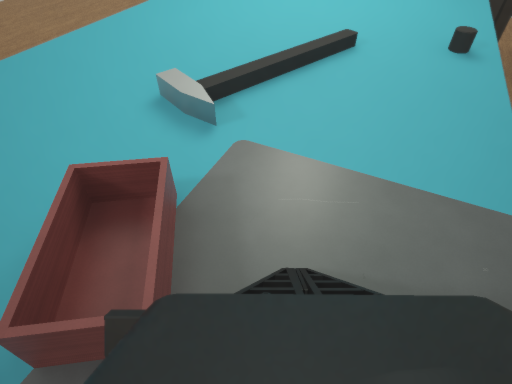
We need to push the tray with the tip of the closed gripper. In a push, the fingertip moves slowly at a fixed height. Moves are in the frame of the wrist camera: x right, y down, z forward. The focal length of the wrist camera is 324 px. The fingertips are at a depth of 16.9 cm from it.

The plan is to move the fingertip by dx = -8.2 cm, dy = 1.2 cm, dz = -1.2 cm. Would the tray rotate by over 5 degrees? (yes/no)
yes

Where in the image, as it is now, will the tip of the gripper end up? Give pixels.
[128, 303]
